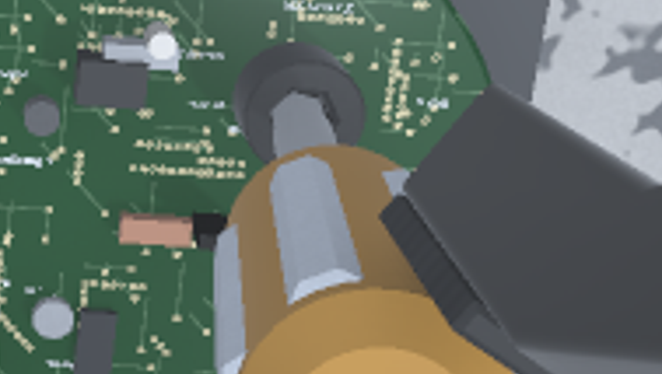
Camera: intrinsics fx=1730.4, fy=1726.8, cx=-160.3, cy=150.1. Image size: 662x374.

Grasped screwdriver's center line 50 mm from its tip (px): (328, 234)

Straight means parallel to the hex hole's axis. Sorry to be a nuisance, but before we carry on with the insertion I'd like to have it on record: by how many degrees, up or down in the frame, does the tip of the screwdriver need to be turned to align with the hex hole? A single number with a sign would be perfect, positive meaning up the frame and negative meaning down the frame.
+4°
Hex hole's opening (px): (304, 118)

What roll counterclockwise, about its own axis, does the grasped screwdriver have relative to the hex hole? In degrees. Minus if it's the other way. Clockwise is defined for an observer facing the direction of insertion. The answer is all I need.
-10

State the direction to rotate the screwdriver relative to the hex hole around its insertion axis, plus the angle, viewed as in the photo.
counterclockwise, 10°
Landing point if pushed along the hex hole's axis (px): (294, 111)
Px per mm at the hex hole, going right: 8.4
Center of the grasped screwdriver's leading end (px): (298, 117)
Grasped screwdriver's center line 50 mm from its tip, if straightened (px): (396, 275)

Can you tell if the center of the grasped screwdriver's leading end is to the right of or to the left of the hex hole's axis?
Left

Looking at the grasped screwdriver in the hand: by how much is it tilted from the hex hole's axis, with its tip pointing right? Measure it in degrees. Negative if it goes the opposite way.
7

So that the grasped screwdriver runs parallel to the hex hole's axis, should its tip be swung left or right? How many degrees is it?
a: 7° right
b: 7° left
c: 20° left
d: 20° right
b

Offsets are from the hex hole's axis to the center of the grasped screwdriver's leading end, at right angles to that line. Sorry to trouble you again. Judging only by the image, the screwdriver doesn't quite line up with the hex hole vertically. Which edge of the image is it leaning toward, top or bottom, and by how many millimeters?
Top, 0.9 mm
